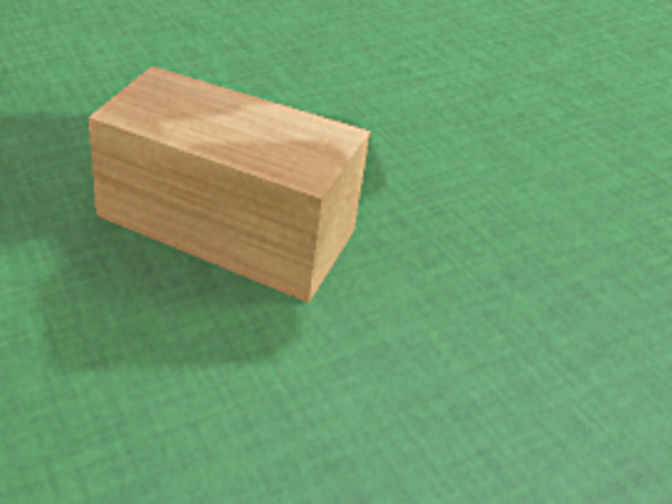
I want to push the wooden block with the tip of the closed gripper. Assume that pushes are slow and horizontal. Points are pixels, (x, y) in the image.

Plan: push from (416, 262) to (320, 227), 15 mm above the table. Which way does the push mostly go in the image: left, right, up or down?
left

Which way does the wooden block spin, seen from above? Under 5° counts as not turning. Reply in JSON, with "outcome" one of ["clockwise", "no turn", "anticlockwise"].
{"outcome": "no turn"}
